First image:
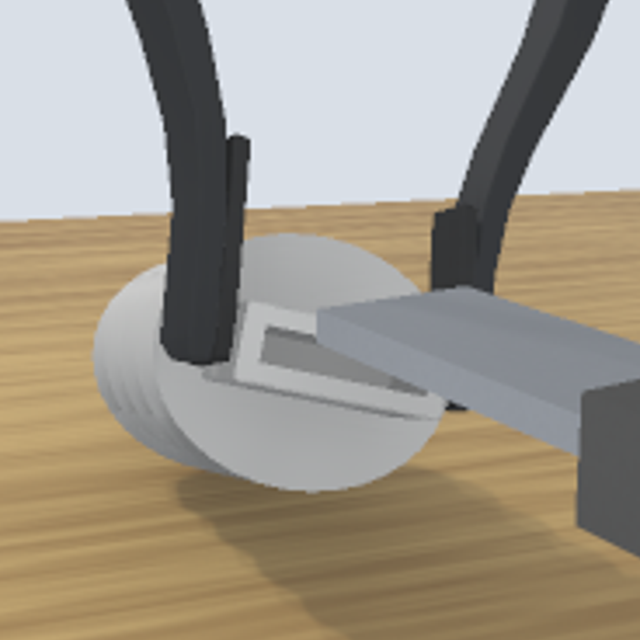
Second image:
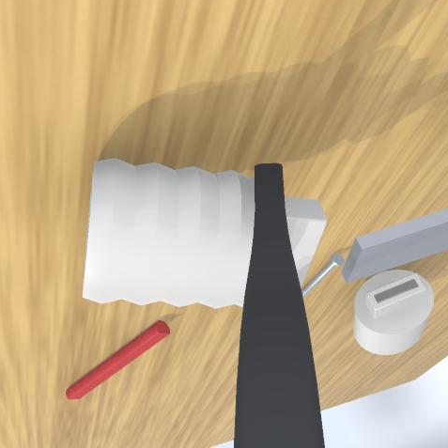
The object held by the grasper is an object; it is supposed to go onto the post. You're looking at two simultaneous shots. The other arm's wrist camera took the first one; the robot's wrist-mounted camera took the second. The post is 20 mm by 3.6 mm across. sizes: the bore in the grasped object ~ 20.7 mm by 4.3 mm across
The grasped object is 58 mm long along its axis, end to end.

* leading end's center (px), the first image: (348, 361)
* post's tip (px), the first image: (394, 313)
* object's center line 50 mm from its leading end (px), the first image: (230, 363)
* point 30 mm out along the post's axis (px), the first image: (254, 260)
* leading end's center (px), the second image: (309, 246)
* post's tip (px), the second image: (351, 261)
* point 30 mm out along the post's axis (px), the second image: (246, 295)
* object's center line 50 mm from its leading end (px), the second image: (121, 233)
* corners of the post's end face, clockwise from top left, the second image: (355, 237), (362, 249), (346, 283), (341, 272)
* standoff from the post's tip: 0.0088 m
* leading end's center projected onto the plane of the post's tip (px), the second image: (338, 237)
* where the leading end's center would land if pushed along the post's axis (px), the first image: (392, 381)
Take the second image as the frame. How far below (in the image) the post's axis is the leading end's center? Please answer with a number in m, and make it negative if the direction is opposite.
-0.0071
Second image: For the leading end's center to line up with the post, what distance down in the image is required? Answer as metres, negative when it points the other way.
0.0071
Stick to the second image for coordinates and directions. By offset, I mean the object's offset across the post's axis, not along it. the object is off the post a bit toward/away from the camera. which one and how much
away, 3.0 mm
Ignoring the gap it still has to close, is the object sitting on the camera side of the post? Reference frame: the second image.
No
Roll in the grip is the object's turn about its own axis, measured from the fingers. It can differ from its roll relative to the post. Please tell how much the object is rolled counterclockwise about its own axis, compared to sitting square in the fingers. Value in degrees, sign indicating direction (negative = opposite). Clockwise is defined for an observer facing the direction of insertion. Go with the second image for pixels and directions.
2
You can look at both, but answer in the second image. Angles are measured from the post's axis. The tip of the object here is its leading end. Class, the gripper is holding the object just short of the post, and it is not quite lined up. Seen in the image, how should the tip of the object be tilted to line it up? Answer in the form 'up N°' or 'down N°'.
up 20°
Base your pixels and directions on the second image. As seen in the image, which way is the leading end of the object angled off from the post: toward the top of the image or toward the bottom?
bottom
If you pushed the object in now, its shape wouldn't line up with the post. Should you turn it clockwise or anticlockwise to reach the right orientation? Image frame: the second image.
Turn it clockwise.
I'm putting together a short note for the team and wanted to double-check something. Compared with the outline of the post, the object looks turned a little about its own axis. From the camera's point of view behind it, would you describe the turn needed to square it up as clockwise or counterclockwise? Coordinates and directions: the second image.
Clockwise
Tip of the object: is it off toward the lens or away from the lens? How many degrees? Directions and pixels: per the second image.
Away from the lens, 6°
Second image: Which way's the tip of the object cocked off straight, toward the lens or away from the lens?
Away
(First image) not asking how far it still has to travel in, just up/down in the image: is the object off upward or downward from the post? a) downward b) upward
a
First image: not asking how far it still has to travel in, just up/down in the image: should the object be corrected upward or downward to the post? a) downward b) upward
b
